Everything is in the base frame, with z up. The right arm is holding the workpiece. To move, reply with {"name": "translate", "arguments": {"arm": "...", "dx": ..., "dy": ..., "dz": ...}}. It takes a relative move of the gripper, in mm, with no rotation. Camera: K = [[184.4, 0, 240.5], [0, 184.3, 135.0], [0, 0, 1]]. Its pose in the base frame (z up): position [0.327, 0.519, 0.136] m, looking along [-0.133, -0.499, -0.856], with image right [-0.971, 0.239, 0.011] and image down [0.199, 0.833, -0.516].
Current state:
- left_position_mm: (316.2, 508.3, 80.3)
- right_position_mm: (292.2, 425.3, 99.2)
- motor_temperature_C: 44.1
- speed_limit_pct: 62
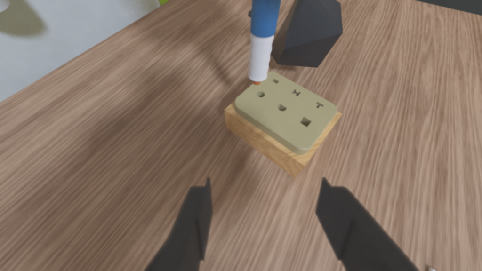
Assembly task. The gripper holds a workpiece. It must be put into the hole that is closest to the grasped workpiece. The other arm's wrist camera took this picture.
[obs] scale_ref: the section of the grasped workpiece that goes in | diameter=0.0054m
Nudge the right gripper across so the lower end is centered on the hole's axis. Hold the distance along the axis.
{"name": "translate", "arguments": {"arm": "right", "dx": -4.8, "dy": -1.1, "dz": 0.0}}
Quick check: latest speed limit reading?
62%
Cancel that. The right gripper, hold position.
{"name": "translate", "arguments": {"arm": "right", "dx": 0.0, "dy": 0.0, "dz": 0.0}}
